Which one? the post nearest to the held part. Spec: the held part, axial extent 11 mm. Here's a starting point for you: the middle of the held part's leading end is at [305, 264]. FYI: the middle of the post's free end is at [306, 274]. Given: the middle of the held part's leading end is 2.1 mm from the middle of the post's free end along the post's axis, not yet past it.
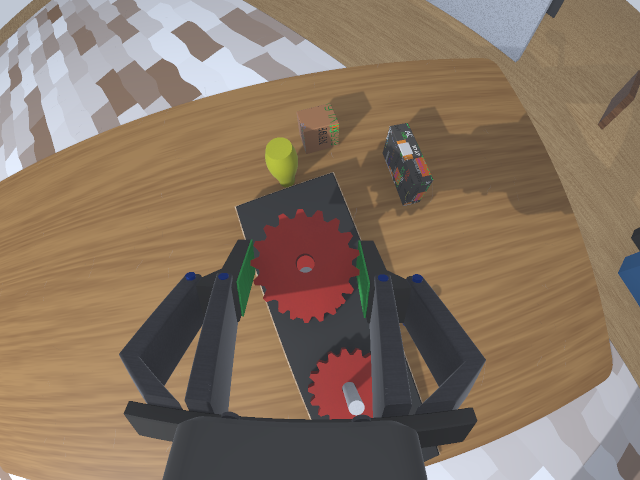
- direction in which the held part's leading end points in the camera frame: [-0.02, 0.14, 0.99]
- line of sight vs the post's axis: 6°
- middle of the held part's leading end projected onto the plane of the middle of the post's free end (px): [305, 265]
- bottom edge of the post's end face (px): [306, 282]
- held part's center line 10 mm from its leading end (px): [305, 263]

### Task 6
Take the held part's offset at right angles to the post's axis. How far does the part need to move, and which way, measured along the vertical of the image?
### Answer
5 mm toward the bottom

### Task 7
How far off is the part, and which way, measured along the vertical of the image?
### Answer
5 mm toward the top

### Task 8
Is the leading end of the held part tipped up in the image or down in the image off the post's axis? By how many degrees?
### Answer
up, 4°

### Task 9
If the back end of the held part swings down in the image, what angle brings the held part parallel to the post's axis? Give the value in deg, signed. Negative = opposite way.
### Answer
-4

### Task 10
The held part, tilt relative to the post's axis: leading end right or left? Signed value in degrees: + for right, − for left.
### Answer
-1
